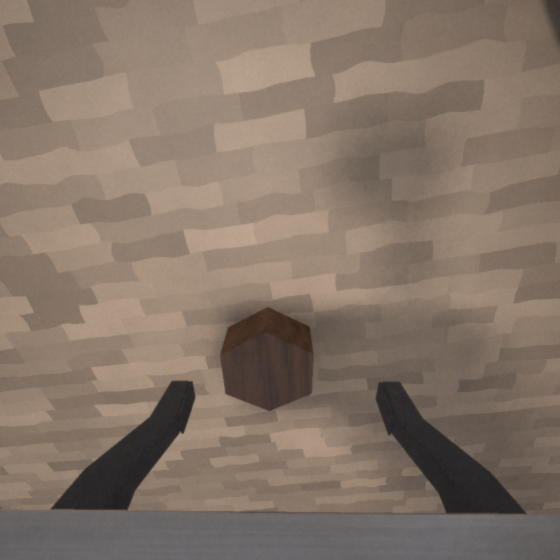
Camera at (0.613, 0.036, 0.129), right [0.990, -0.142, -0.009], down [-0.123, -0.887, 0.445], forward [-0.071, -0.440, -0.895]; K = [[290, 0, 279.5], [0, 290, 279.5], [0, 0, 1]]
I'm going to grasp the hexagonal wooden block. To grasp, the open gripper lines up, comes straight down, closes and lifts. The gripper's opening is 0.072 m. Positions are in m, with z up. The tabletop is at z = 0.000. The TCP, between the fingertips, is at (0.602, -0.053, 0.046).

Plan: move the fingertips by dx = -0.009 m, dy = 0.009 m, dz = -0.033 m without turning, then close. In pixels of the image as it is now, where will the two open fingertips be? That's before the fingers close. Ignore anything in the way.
(190, 325) and (339, 325)

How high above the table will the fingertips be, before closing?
0.013 m

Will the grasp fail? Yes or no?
Yes
